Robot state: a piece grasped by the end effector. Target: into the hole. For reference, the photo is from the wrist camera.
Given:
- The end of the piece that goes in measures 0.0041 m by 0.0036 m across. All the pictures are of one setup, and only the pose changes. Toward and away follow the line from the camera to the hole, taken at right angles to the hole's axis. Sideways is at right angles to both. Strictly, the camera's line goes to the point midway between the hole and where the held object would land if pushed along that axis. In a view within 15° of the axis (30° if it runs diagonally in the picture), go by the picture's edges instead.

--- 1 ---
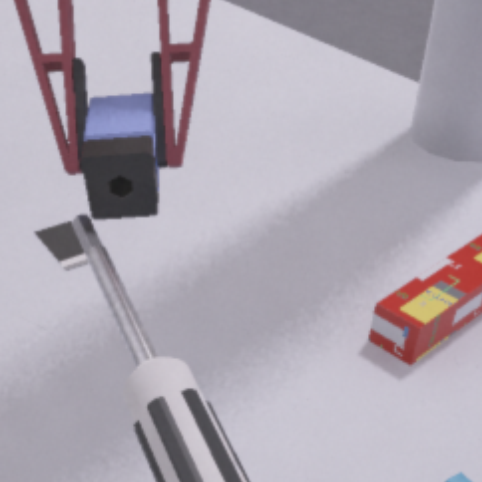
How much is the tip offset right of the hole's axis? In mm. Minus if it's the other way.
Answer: -6.7
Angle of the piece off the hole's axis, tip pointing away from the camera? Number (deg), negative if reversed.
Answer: -1
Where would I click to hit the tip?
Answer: (81, 221)
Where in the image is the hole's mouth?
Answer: (120, 187)

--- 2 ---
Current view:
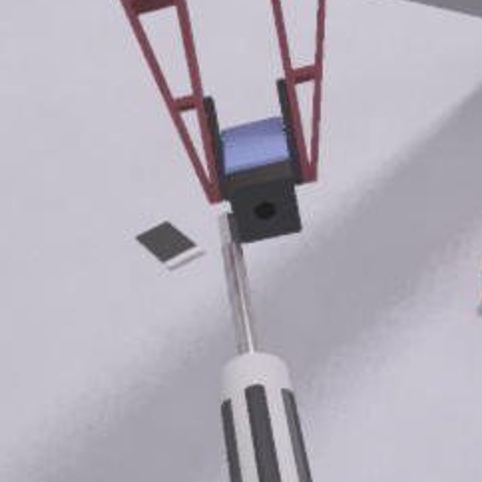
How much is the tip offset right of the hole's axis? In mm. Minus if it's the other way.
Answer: -7.9
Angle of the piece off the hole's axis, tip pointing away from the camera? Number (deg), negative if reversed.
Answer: -1
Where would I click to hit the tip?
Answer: (226, 219)
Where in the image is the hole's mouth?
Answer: (265, 211)

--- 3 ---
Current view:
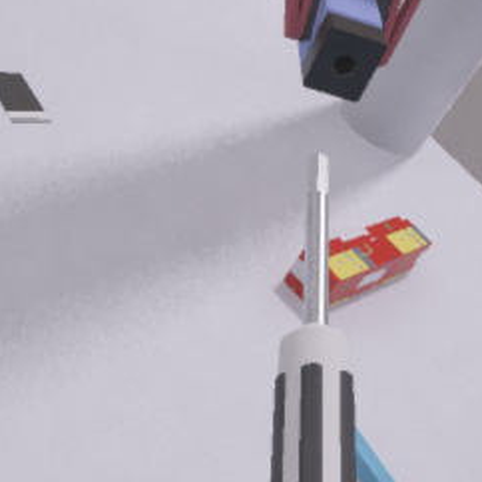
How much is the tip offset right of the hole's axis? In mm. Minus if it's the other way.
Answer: -7.7
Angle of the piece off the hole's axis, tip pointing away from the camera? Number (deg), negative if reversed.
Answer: -4
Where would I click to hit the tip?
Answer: (317, 160)
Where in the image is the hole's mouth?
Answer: (344, 66)

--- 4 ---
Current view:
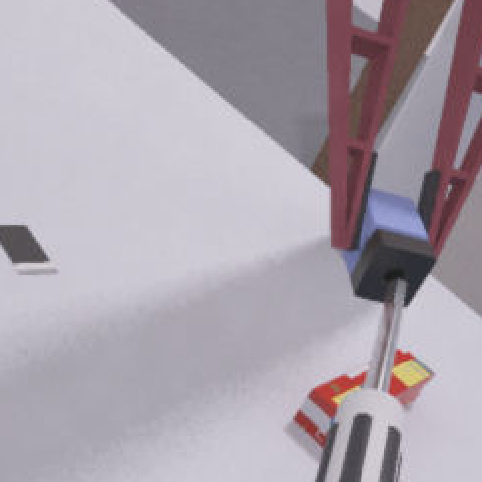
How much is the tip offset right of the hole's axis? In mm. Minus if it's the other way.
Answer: +0.1
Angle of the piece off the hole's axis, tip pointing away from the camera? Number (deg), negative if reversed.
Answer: +13
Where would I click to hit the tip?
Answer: (398, 285)
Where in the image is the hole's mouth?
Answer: (394, 277)
